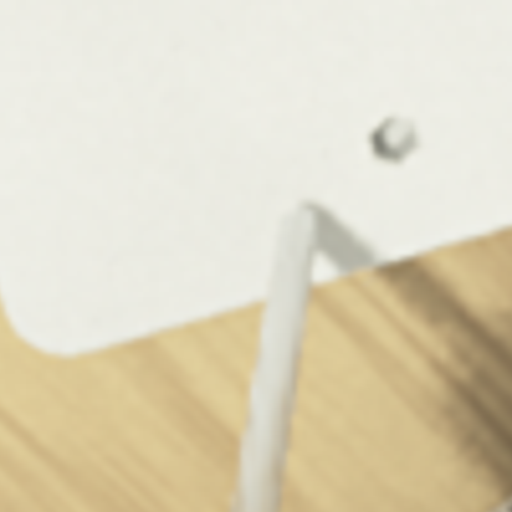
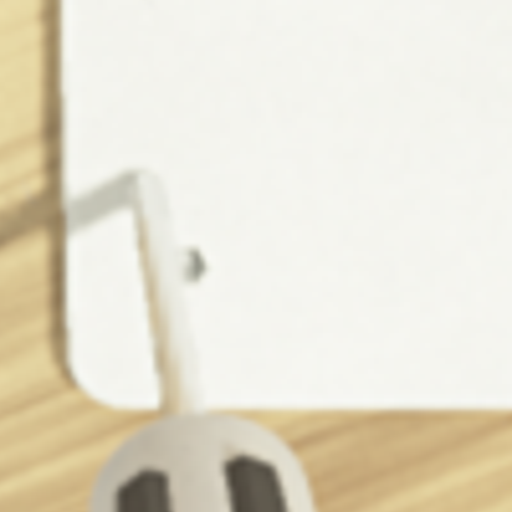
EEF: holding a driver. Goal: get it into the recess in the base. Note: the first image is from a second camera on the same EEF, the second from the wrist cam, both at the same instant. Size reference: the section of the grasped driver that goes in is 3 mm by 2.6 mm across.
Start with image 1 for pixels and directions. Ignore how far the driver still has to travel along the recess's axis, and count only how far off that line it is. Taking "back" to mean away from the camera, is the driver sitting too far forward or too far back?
too far back
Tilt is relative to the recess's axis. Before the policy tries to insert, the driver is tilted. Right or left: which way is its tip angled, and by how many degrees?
Right, 7.9 degrees
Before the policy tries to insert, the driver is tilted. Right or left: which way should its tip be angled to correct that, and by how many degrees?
Left, 7.9 degrees
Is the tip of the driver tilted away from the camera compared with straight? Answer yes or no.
yes
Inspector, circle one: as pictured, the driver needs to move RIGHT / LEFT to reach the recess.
Right
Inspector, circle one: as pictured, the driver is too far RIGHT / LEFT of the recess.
Left
